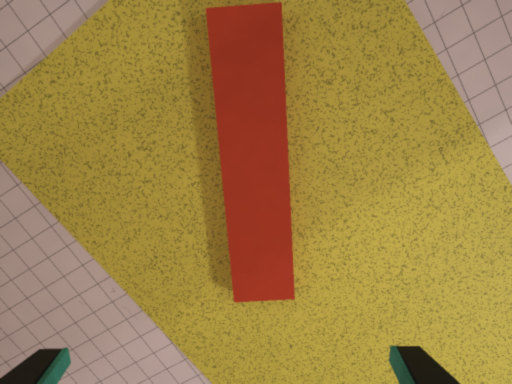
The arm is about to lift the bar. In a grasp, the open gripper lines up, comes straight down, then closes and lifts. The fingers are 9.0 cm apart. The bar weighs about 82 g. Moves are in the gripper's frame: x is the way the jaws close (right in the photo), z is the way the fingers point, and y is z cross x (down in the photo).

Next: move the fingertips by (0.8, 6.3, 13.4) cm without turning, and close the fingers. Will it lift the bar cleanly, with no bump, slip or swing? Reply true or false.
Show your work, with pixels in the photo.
Open fingertips: (193, 294) and (327, 293)
Their height above the table: 0.7 cm
Way in: clear.
The fingers overlap it by 0.6 cm from their tips.
Width at the pads: 3.9 cm
Once gripped, the pads press on it head-on.
Weight: about 82 g
Center of mass: (255, 167), 8.7 cm horizontally from the middle of where it's gripped
The pads can hold that.
Answer: true
